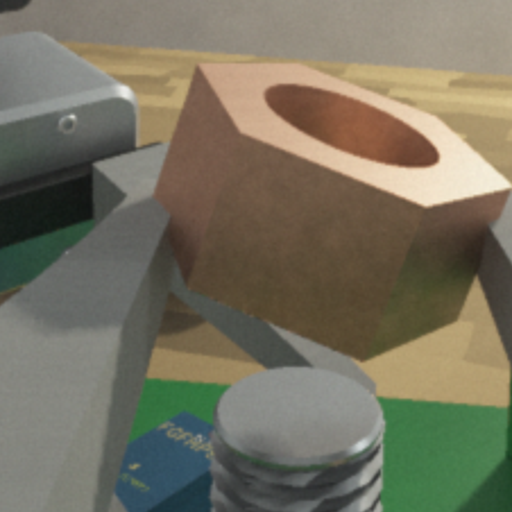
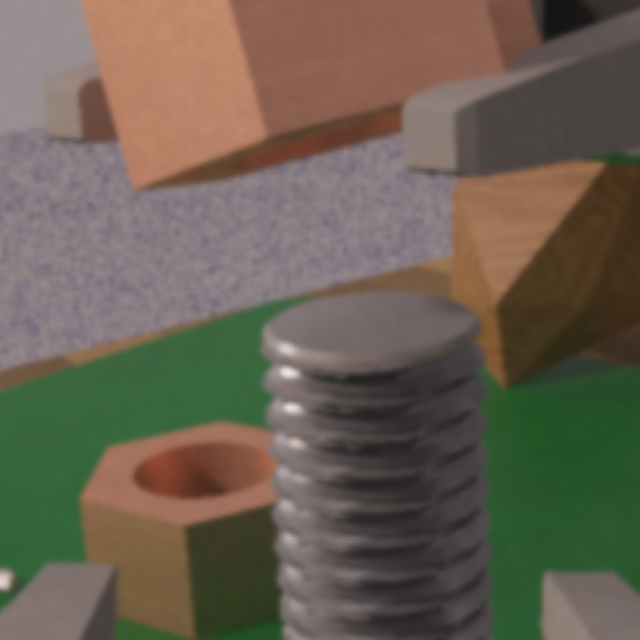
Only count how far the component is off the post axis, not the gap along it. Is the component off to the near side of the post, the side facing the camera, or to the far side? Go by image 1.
far
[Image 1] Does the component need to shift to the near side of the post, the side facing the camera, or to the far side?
near
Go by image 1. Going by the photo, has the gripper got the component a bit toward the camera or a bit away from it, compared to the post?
A bit away from the camera, 2.3 mm.
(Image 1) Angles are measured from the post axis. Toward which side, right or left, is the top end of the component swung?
right
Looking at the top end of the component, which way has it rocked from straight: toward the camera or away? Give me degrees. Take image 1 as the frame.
Toward the camera, 3°
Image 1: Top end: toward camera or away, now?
toward
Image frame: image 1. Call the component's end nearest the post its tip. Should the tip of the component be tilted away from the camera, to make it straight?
No
